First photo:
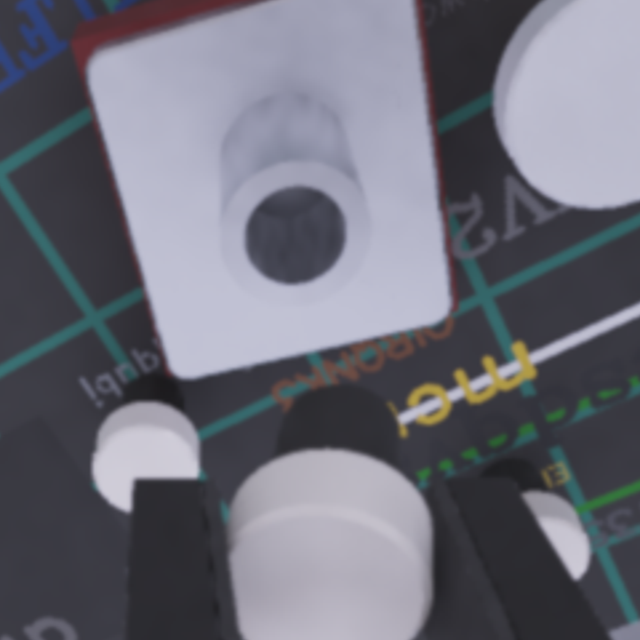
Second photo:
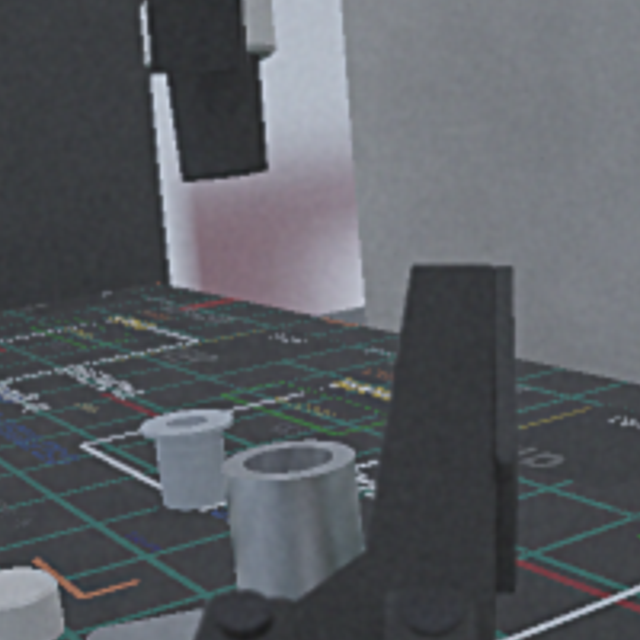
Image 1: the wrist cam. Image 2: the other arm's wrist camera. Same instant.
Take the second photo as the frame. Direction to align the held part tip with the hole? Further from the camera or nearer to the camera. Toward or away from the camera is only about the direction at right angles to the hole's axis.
further
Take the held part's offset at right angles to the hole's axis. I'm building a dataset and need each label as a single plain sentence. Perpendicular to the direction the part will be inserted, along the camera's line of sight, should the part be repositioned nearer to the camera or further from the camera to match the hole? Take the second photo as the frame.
It should be repositioned further from the camera.
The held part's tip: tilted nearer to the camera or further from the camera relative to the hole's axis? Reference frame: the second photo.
nearer
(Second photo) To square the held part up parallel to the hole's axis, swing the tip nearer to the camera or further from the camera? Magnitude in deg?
further, 8.5°
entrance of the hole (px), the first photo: (295, 236)
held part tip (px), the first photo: (340, 436)
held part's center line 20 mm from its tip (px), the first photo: (330, 511)
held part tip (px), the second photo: (225, 175)
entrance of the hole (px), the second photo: (288, 459)
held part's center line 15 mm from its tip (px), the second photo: (216, 105)
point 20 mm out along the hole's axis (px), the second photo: (279, 372)
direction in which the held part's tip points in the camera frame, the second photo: [0.12, 0.99, 0.08]
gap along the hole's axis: 64.2 mm
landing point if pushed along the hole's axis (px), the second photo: (255, 467)
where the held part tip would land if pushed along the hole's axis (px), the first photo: (312, 272)
